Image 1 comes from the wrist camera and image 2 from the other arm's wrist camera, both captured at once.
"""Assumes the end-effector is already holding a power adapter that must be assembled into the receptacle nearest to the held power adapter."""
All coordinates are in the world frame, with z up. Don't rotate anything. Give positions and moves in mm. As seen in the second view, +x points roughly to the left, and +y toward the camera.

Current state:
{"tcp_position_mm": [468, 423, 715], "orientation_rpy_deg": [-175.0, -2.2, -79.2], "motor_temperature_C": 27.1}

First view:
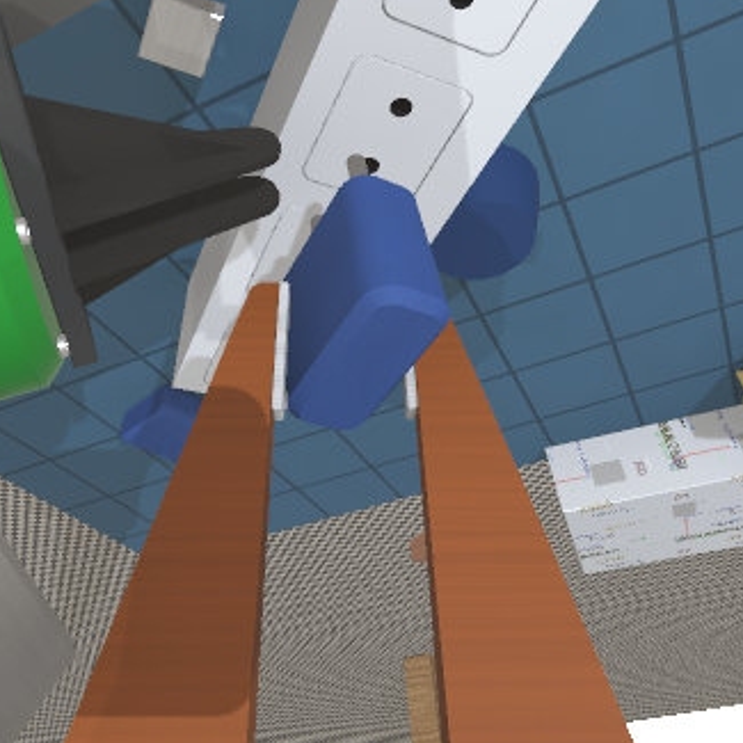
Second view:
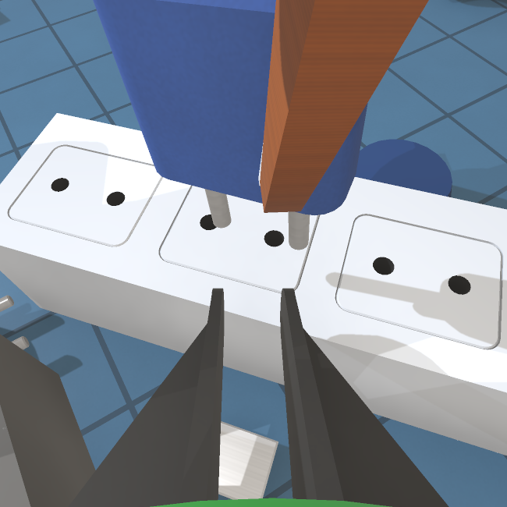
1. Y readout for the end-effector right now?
423

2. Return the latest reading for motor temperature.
27.1 C

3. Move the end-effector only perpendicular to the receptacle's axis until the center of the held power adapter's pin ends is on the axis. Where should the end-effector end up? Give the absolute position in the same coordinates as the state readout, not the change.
[474, 411, 715]
